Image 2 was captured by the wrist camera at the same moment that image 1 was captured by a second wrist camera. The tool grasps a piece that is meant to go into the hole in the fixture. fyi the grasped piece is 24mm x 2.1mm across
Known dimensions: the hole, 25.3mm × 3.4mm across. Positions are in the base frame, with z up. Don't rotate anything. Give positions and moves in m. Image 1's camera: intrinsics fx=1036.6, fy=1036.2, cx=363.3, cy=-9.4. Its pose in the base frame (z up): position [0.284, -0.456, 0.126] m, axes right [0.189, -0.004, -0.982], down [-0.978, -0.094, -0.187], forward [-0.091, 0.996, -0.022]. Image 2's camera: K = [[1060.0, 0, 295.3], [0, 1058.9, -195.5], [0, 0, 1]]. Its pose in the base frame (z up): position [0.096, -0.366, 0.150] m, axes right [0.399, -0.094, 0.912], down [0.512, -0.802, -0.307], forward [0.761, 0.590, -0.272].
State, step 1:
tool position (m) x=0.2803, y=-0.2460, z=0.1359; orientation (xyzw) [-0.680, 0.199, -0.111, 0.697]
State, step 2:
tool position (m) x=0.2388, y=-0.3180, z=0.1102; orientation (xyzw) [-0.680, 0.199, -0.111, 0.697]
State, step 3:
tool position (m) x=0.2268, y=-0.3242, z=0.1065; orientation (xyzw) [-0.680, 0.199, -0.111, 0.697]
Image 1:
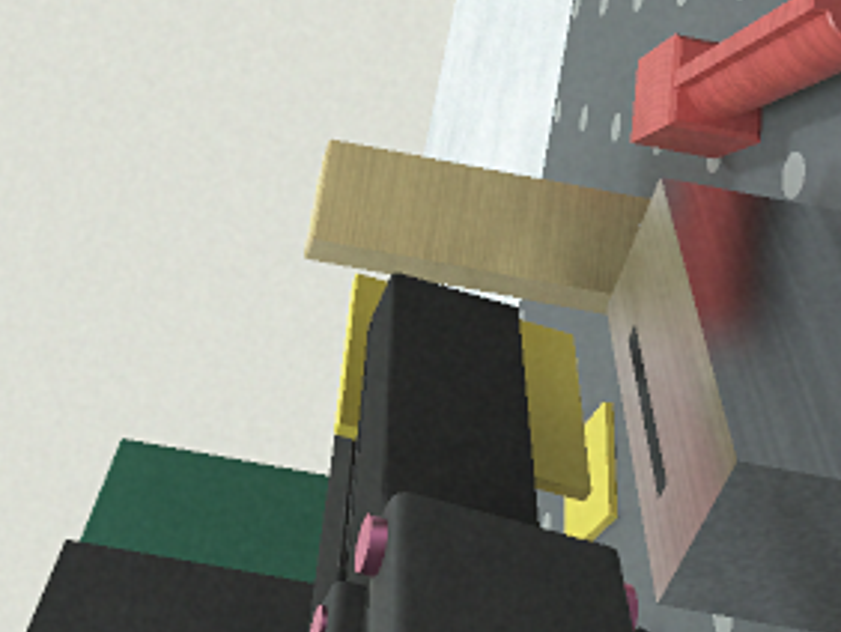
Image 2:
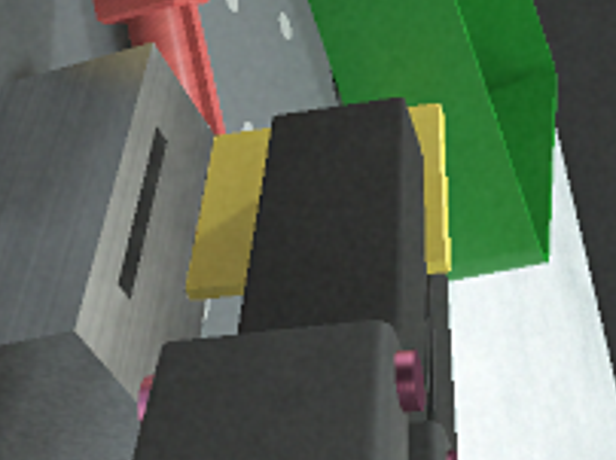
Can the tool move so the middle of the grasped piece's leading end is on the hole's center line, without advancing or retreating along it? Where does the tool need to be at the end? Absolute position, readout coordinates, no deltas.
x=0.2281, y=-0.3213, z=0.1065
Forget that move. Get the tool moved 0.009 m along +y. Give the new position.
x=0.2268, y=-0.3152, z=0.1065
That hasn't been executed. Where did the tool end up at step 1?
x=0.2803, y=-0.2460, z=0.1359
